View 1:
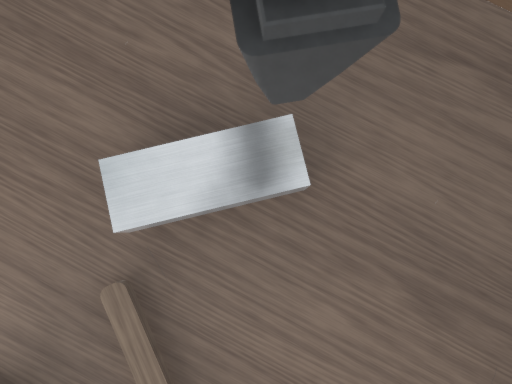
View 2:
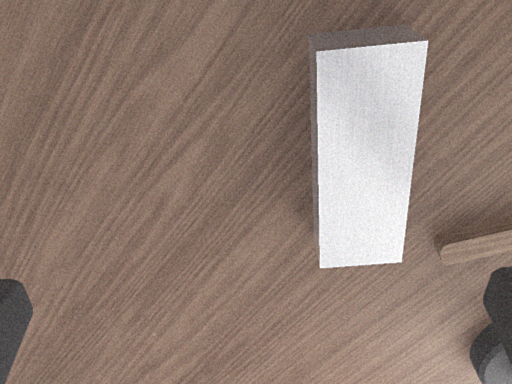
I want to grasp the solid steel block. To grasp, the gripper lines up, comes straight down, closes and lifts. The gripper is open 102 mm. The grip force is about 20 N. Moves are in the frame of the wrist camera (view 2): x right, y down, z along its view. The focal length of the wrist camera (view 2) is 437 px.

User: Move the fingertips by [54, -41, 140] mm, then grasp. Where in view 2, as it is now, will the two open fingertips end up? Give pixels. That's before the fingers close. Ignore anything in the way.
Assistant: [262, 158] and [450, 153]

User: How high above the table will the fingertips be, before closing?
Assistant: 11 mm

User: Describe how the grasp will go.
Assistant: It's held firmly, and lifts cleanly.

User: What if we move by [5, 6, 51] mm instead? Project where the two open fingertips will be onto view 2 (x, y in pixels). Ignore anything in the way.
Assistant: [121, 276] and [422, 269]

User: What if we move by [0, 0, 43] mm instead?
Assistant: [98, 263] and [416, 256]

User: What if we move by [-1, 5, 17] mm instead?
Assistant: [58, 298] and [449, 288]
